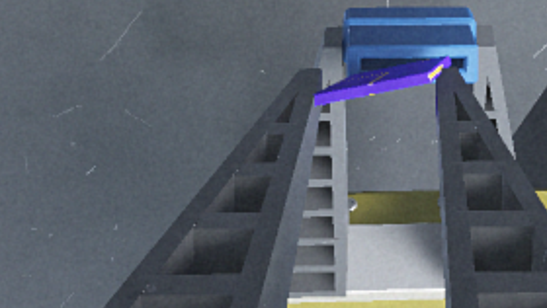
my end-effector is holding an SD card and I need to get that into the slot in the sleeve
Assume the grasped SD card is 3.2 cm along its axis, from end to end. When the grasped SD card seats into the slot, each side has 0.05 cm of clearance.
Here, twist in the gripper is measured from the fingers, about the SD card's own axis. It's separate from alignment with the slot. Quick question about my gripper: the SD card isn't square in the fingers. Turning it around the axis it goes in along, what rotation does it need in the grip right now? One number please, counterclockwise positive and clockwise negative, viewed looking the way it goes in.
-12°
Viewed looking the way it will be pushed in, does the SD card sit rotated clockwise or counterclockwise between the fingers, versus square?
counterclockwise
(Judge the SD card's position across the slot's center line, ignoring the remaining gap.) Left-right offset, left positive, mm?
2.9 mm
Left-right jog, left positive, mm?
-2.9 mm
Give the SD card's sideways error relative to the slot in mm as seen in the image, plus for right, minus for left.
-2.9 mm
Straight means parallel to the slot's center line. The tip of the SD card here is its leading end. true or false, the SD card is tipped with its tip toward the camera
false
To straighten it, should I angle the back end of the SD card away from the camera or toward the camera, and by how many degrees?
Away from the camera, 19 degrees
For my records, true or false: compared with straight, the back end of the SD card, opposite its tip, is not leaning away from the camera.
True
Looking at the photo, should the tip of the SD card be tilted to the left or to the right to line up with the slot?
To the left.
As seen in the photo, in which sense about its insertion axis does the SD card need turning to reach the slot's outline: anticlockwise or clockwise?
clockwise
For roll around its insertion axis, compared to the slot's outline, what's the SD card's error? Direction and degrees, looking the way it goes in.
Counterclockwise 14°
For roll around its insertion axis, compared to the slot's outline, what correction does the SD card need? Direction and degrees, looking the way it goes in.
Clockwise 14°
